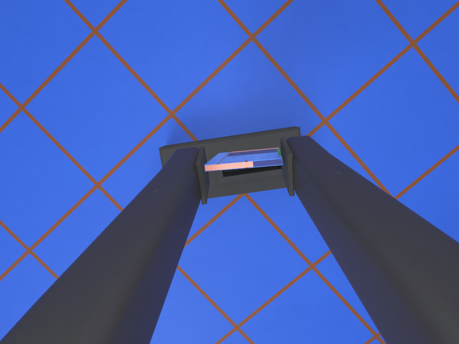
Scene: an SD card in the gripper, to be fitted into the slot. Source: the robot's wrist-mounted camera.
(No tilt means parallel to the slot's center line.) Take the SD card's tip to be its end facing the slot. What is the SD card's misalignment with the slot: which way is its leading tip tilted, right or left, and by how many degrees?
Right, 4.9 degrees

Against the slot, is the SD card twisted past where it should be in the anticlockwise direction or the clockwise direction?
clockwise

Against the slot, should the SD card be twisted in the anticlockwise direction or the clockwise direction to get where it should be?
anticlockwise

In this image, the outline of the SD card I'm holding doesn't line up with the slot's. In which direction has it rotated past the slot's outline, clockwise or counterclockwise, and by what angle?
Clockwise, 2.5°.

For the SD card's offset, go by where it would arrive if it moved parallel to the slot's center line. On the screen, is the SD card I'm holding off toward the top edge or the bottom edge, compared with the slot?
top

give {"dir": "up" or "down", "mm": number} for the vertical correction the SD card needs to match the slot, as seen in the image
{"dir": "down", "mm": 7.5}

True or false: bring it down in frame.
True

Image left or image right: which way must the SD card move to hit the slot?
Image right
